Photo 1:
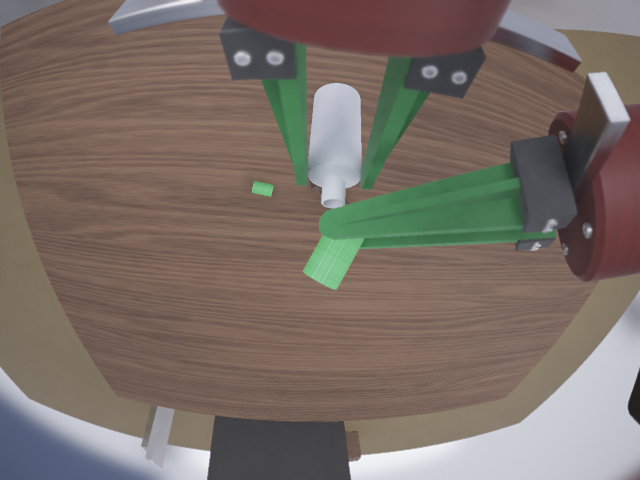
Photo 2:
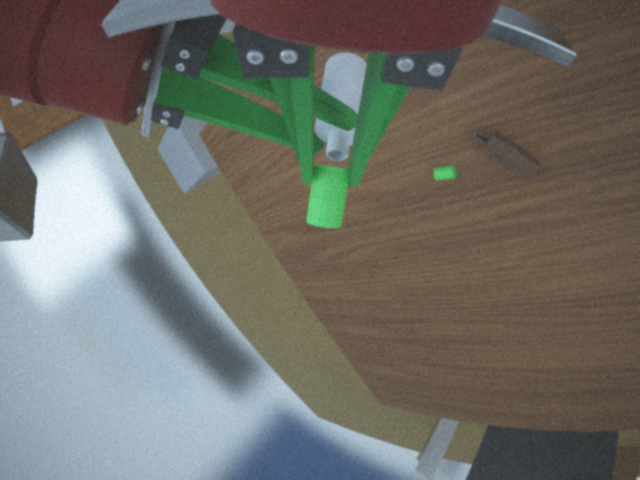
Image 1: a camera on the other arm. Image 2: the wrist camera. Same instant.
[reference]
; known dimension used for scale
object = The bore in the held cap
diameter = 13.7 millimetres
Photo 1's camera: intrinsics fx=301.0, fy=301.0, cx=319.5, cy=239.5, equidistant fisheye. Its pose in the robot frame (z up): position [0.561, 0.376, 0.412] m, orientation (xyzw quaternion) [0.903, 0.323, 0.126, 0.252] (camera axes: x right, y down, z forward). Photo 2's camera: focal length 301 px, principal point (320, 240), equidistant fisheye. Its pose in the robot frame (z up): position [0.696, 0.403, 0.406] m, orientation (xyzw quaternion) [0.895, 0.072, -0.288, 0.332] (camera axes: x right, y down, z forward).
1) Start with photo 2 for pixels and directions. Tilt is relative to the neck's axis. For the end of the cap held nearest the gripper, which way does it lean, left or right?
left
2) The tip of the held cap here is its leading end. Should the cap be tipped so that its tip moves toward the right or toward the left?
Its tip should move toward the left.
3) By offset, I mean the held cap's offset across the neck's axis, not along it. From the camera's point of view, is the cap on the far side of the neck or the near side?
The near side
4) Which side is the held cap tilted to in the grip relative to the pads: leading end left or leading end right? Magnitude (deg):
6.1 deg right
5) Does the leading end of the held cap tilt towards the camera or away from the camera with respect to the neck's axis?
towards
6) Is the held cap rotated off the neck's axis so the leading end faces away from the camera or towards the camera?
towards
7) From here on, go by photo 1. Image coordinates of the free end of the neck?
(333, 203)
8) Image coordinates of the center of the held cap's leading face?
(349, 225)
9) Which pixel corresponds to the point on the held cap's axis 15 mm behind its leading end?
(334, 254)
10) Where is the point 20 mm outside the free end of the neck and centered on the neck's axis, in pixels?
(331, 242)
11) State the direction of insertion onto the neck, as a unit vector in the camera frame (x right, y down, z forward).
[0.06, -0.95, 0.30]
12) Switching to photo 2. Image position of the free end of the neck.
(337, 155)
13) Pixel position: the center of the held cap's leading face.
(332, 166)
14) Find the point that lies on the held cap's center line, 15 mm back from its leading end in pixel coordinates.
(327, 196)
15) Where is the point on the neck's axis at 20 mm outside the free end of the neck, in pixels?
(333, 187)
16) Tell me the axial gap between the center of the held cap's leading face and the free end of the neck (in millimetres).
14
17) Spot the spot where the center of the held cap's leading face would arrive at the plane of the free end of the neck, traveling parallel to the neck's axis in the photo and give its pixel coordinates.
(335, 144)
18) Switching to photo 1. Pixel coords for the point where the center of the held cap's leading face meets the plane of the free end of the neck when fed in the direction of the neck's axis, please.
(350, 198)
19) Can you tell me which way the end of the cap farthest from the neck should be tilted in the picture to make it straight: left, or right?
Right
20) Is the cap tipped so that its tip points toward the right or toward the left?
Its tip points toward the right.
